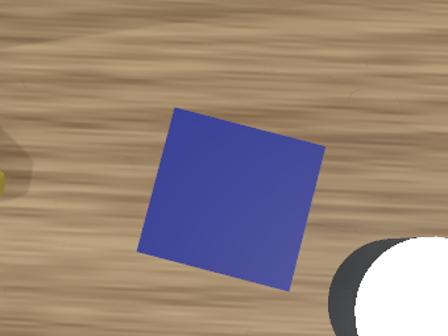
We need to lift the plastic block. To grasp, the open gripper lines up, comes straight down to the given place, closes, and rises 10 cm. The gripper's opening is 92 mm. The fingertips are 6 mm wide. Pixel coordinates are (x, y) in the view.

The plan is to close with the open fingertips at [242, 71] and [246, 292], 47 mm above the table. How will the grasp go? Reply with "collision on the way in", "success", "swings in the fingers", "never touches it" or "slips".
success
